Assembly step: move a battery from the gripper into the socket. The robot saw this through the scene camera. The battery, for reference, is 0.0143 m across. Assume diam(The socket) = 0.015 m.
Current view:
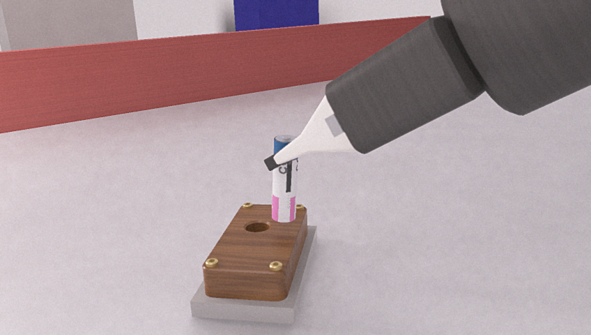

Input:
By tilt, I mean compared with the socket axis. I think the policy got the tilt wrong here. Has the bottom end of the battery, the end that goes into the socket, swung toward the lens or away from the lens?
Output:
away
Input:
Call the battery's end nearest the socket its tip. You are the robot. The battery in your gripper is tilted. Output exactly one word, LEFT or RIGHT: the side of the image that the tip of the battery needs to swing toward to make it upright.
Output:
RIGHT
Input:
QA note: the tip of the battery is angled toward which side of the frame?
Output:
Left
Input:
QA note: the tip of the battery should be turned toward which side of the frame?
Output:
Right
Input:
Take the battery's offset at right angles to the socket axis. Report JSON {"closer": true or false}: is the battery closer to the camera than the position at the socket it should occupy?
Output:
{"closer": true}
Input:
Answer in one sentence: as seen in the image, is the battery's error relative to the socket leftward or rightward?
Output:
Its error is rightward.
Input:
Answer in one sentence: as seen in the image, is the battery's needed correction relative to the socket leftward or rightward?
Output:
Its needed correction is leftward.
